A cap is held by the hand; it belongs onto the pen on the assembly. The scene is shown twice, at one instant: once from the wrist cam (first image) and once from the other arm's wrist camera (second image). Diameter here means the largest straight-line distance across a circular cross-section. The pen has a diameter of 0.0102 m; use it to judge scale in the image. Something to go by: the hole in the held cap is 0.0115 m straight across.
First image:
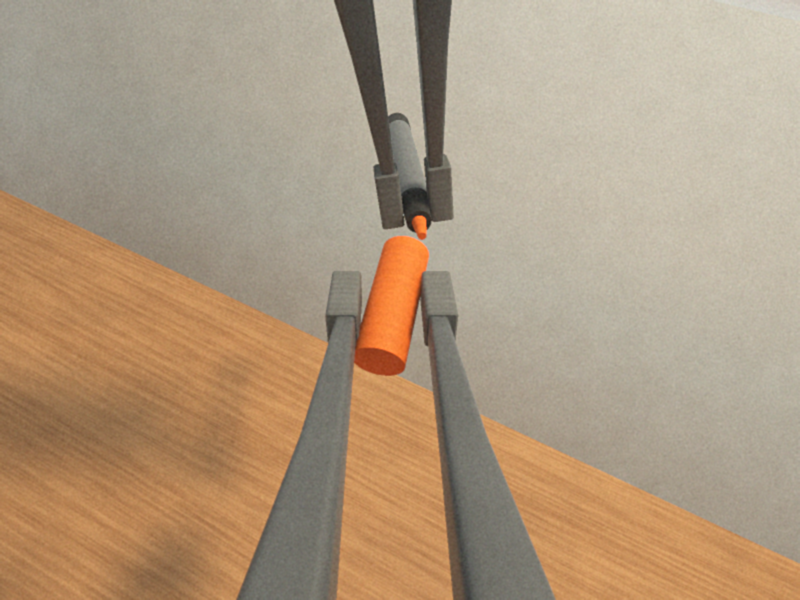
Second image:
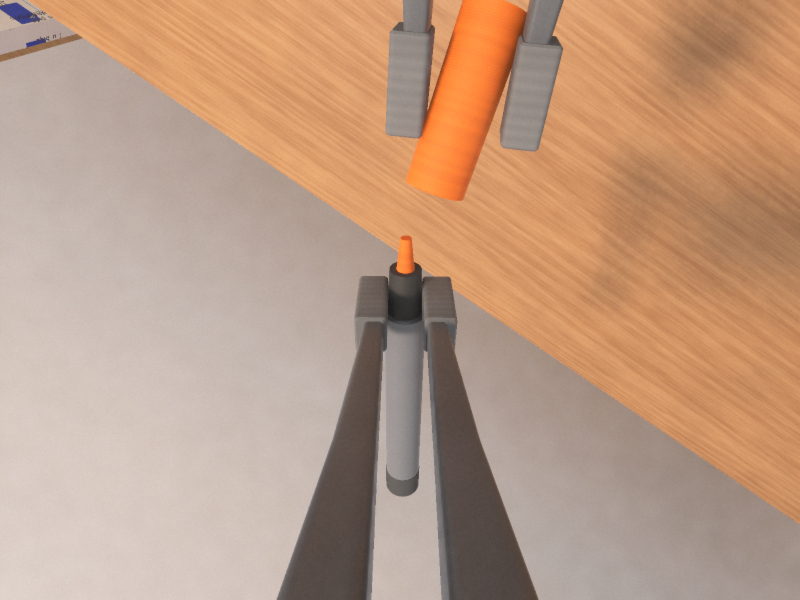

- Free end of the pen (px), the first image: (422, 236)
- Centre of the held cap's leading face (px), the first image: (406, 251)
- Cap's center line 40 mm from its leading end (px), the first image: (378, 361)
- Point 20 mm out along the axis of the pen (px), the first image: (429, 269)
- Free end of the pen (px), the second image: (406, 237)
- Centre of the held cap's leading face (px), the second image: (434, 190)
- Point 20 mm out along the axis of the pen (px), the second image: (407, 164)
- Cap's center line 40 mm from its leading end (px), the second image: (496, 7)
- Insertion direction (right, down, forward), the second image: [0.00, 0.81, 0.58]
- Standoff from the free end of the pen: 15 mm
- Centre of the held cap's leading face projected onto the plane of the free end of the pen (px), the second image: (431, 246)
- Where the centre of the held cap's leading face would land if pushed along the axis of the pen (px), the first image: (401, 227)
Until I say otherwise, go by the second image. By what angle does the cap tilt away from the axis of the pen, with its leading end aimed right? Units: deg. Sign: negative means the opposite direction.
-16.9
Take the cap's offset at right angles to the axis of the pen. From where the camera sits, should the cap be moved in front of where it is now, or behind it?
behind
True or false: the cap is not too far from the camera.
True
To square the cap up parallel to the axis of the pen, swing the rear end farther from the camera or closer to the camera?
Closer
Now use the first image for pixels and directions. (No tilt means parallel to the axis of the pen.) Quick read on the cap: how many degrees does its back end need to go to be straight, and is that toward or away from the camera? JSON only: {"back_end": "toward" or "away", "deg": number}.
{"back_end": "toward", "deg": 11.6}
